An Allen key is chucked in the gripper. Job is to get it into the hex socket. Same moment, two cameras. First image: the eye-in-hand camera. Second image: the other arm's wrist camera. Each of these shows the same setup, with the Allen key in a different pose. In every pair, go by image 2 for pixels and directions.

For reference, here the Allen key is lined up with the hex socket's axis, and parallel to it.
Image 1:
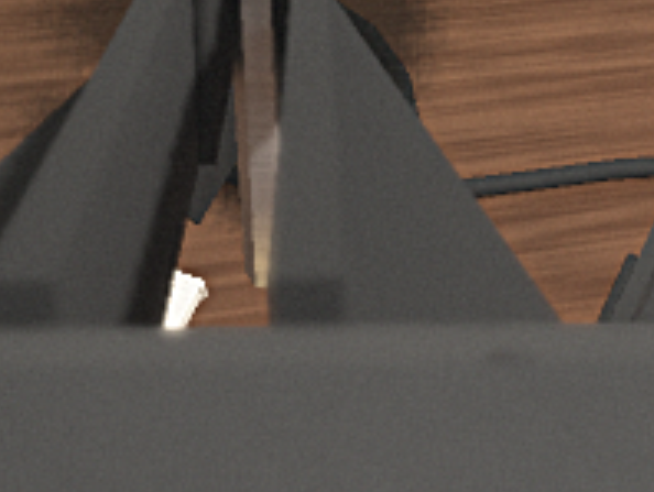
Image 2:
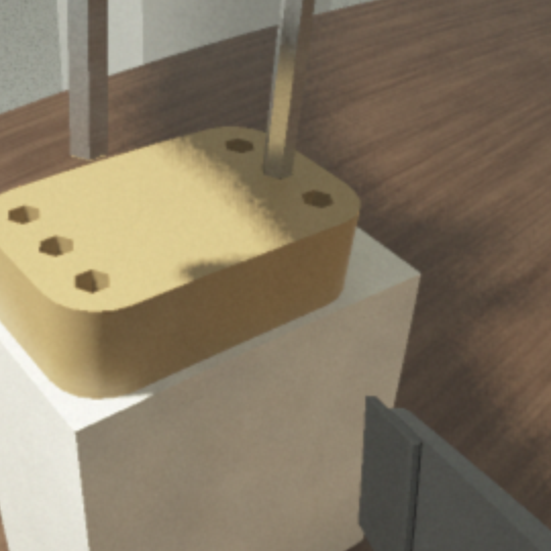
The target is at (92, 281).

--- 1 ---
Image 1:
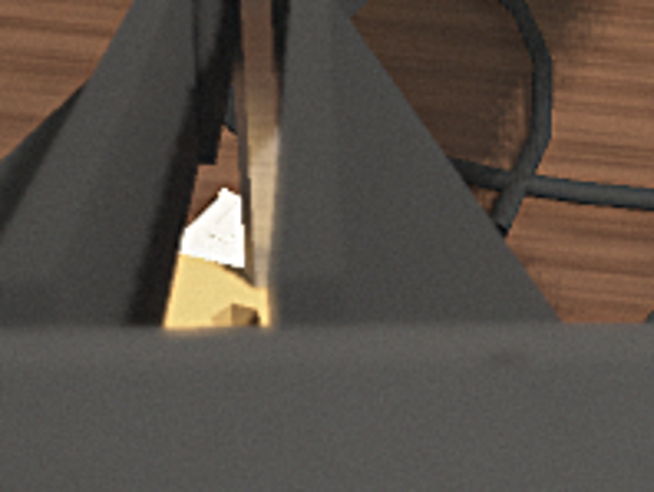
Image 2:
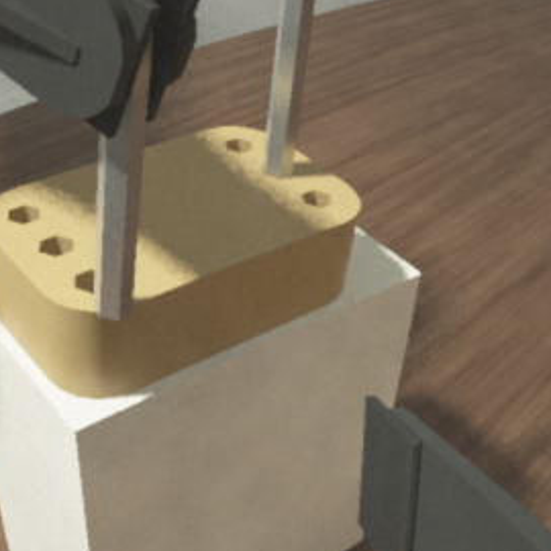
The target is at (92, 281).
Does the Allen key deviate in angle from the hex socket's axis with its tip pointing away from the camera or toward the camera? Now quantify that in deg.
toward, 2°
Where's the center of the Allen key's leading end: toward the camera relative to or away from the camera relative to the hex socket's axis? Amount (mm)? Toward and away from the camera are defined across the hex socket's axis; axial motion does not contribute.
toward, 9.4 mm
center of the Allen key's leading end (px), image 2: (112, 310)

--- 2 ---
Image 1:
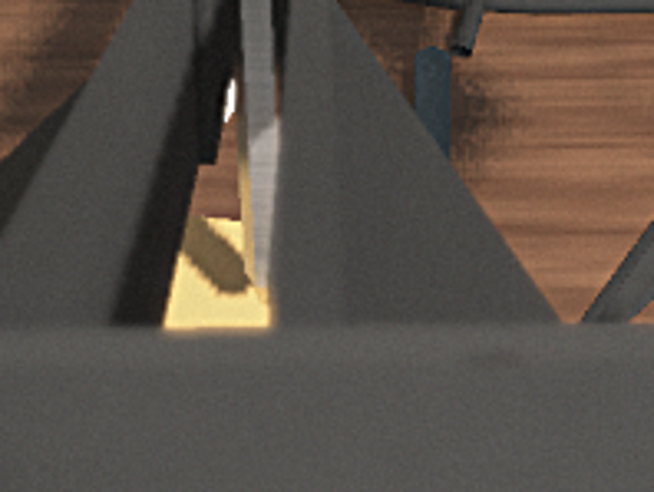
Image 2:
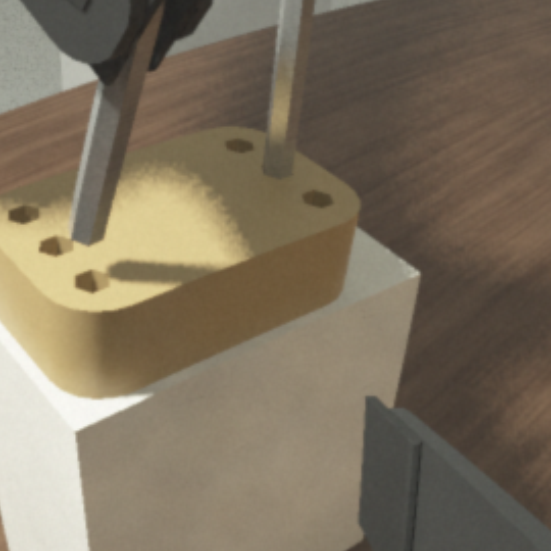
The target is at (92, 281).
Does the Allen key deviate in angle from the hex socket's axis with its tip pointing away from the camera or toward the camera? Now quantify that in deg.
away, 11°
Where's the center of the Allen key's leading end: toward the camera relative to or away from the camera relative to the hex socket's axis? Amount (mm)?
away, 2.6 mm
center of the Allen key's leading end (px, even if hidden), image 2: (85, 234)
